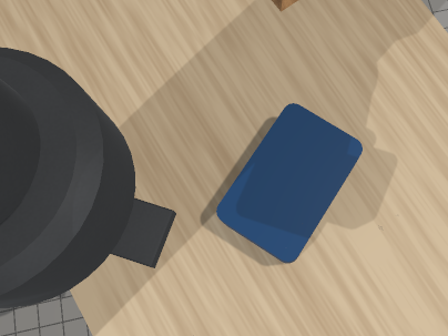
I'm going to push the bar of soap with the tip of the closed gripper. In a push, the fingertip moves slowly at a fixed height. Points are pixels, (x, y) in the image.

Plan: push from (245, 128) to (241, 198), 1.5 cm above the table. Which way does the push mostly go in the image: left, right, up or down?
down

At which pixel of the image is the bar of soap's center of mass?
(290, 183)

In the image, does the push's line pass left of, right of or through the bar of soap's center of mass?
Left of it

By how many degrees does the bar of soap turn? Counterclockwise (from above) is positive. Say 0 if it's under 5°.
17
